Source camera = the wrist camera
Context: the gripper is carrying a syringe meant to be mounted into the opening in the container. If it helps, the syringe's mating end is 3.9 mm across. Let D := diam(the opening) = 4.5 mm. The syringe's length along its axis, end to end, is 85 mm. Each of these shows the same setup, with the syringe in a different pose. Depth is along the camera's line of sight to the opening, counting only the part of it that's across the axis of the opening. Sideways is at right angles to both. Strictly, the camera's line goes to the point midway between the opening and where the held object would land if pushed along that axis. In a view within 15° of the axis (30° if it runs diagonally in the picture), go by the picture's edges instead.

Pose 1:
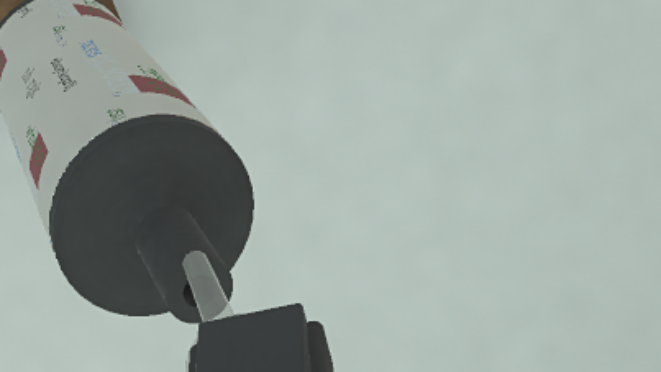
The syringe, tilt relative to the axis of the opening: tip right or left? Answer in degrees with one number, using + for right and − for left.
+5.7
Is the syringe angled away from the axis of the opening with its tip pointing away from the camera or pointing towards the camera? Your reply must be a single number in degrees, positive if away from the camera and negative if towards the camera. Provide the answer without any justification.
-5.2
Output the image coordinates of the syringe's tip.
(194, 261)
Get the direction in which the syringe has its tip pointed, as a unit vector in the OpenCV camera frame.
[-0.30, -0.30, 0.91]

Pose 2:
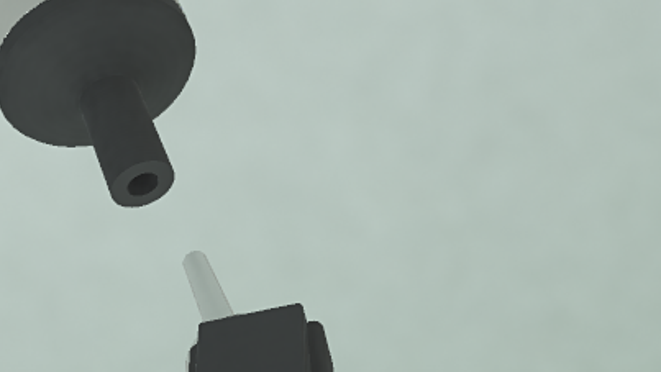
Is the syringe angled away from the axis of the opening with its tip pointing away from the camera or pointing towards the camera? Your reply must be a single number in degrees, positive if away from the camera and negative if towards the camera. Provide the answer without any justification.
+20.1
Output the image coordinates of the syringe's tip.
(194, 261)
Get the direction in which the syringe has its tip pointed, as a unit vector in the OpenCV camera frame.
[-0.30, -0.30, 0.91]

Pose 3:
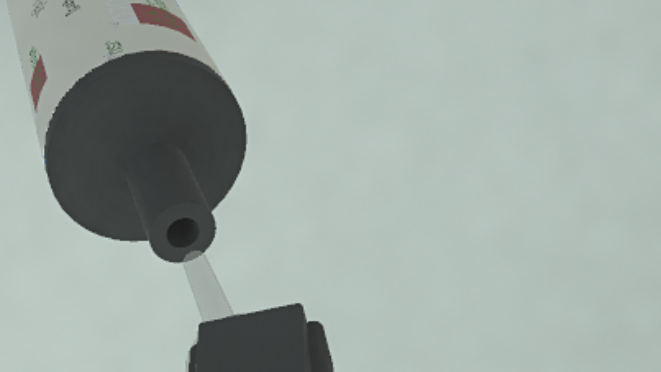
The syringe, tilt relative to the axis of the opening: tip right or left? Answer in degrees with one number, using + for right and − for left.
0.0
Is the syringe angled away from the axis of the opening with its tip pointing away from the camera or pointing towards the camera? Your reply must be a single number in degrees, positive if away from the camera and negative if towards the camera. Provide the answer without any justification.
0.0
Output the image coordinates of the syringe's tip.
(194, 261)
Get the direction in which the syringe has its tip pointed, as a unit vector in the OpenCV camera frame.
[-0.30, -0.30, 0.91]

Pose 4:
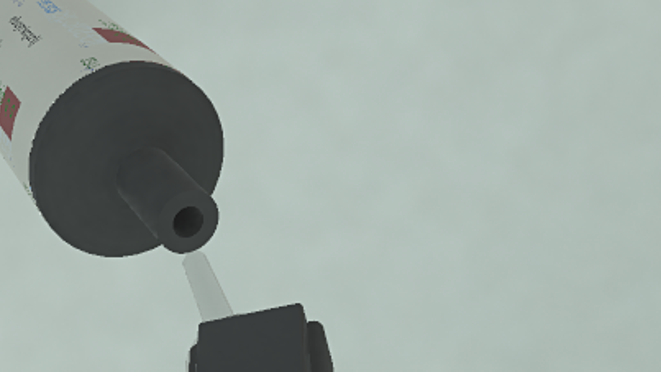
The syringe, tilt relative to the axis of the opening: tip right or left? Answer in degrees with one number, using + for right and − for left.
+11.0
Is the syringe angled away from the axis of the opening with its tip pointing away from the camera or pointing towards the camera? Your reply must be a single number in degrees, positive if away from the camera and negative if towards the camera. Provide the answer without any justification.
0.0
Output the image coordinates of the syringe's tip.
(194, 261)
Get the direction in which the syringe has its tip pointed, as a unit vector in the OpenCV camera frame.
[-0.30, -0.30, 0.91]

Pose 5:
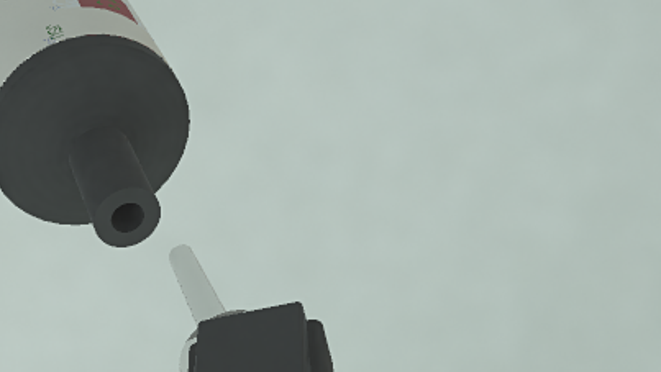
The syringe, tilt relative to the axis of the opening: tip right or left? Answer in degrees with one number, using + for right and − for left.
0.0
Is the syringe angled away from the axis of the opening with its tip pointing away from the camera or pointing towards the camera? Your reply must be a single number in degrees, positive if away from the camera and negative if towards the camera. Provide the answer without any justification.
0.0
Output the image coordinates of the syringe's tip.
(180, 255)
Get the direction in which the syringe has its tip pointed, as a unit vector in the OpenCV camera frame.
[-0.35, -0.32, 0.88]

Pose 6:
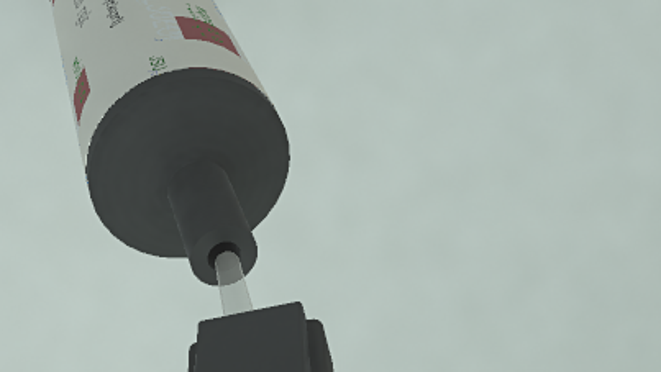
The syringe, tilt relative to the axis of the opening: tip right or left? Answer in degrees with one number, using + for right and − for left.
+4.5
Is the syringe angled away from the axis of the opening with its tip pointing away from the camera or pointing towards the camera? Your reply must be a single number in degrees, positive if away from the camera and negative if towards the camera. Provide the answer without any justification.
+2.9
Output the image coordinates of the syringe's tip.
(227, 262)
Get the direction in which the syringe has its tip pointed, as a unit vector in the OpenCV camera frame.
[-0.17, -0.30, 0.94]

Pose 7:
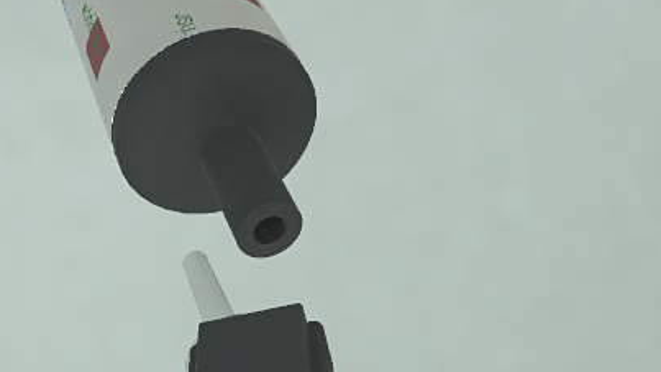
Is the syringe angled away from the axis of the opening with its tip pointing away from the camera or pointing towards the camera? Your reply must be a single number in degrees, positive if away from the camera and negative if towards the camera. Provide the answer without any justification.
+8.8
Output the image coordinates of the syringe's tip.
(194, 261)
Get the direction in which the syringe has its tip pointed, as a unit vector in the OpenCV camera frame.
[-0.30, -0.30, 0.91]

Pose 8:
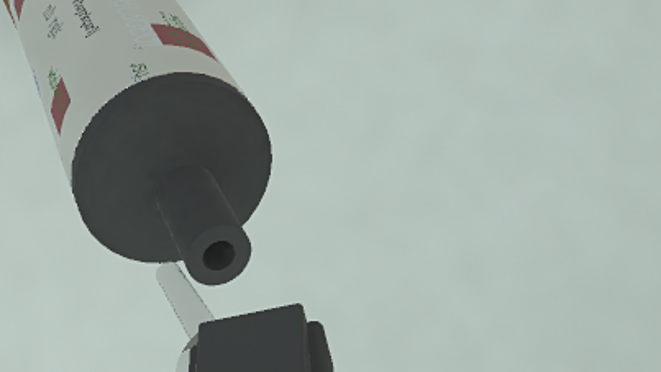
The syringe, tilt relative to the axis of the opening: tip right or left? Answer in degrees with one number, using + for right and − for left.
-5.0
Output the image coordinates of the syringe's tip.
(167, 272)
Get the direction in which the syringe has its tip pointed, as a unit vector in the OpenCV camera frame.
[-0.41, -0.27, 0.87]
